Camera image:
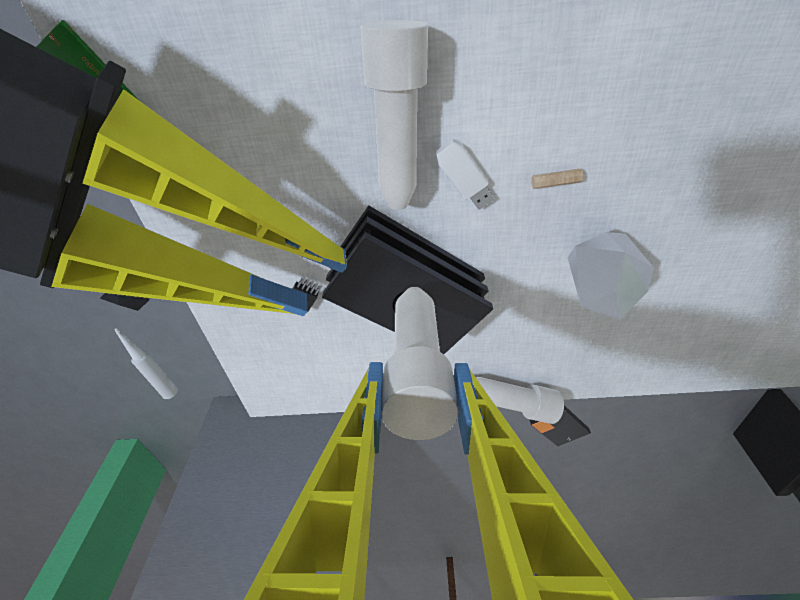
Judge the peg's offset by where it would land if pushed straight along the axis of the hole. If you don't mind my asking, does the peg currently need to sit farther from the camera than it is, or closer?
farther
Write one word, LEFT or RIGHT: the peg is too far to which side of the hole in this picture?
RIGHT
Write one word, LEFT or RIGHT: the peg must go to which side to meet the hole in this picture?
LEFT
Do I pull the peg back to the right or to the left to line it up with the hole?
left
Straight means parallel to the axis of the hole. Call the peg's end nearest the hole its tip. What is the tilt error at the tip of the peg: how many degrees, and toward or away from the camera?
7.8° away from the camera
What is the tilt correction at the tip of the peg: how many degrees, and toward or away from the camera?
7.8° toward the camera
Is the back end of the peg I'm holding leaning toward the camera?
Yes.
